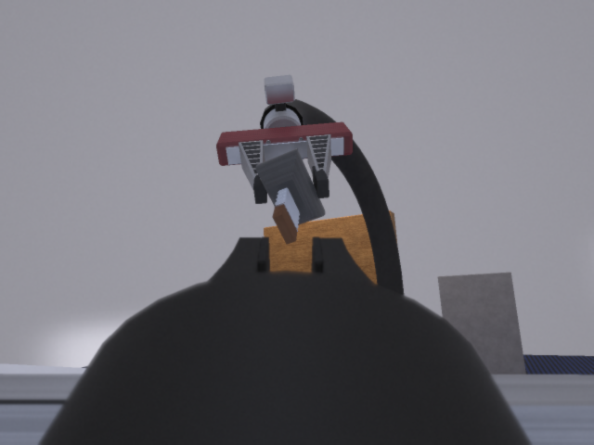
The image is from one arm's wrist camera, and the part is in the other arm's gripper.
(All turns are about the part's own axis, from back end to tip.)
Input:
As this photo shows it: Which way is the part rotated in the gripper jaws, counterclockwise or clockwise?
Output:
Counterclockwise
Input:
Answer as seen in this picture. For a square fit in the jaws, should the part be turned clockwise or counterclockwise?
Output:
Clockwise
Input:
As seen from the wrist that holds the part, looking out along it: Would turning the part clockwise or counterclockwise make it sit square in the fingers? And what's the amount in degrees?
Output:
Counterclockwise, 19.9 degrees
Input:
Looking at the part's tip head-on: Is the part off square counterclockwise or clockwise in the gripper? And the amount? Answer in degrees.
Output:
Counterclockwise, 19.9 degrees
